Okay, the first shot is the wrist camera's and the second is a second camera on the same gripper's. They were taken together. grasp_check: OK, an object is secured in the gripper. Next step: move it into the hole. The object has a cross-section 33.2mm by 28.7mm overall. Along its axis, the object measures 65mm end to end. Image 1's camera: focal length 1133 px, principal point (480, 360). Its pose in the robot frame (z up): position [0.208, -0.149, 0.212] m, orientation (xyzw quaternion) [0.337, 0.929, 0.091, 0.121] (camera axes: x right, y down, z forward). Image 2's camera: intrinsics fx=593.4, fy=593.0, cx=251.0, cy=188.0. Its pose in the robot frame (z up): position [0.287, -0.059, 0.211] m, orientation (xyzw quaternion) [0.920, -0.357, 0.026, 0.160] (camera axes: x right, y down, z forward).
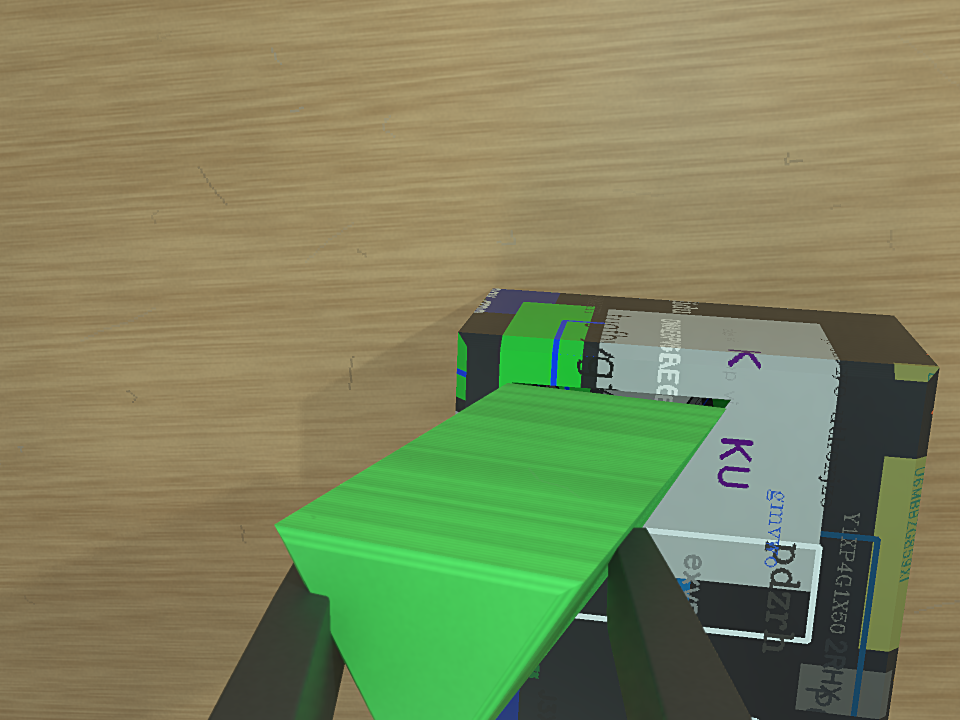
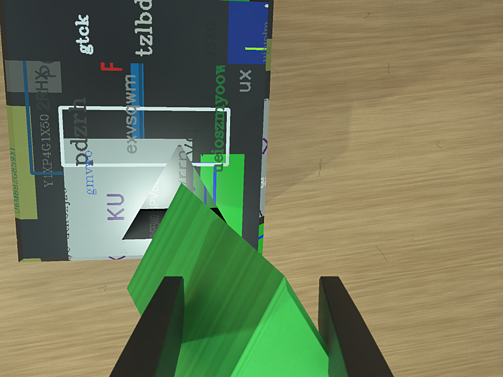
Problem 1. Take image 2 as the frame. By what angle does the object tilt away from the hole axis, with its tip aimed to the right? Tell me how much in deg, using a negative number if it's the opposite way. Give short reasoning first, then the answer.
Tip at (182, 245)
50 mm back along its center line: (252, 331)
If it were straight, that would be at (194, 335)
The difference has a component of 58.2 px to the right
At about 4.82 px/mm, that's 58.2 / 4.82 = 12.1 mm
Its rear end leans asin(12.1 / 50) = 14° that way, so its tip points to the left
So: -14
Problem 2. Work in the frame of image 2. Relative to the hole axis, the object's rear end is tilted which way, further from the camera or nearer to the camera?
Further
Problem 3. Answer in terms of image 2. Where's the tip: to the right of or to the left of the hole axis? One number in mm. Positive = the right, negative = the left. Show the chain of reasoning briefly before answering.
Tip at (182, 245), hole at (179, 207)
Gap along the axis ≈ 18.4 mm
Pushed straight in, it lands at (178, 224)
Its miss has a component of 2.9 px to the left
Scale that way ≈ 3.22 px/mm
Offset = 2.9 / 3.22 = 0.9 mm
So: -0.9
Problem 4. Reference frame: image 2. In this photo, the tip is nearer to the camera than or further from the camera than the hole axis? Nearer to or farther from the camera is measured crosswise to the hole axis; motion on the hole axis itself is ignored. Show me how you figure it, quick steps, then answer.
Image 2: tip at (182, 245), hole at (179, 207)
Image 1: tip at (613, 455), hole at (615, 450)
Let g be the gap along the axis, d the offset away from image 2's camera, and s the offset to the right in image 2
s ≈ -0.9 mm
In image 2 it looks 10.9 mm out along the axis: 0.31 g + 0.95 d + 0.01 s = 10.9
In image 1 it looks 0.8 mm out along the axis: 0.33 g - 0.92 d + 0.2 s = 0.8
Solving: g = 18.3 mm, d = 5.5 mm
So: Further
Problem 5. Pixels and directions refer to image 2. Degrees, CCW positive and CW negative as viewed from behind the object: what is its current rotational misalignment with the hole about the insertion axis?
2°
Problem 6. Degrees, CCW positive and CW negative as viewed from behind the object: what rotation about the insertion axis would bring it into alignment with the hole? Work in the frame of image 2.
-2°
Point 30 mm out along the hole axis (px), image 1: (605, 520)
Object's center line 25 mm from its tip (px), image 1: (555, 511)
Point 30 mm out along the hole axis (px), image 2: (184, 242)
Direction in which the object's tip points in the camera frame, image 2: [-0.40, -0.28, 0.87]
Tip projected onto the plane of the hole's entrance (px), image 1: (618, 418)
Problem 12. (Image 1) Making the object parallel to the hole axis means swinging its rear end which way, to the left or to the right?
Right
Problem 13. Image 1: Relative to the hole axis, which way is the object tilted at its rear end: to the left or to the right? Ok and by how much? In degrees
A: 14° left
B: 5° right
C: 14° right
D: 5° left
A
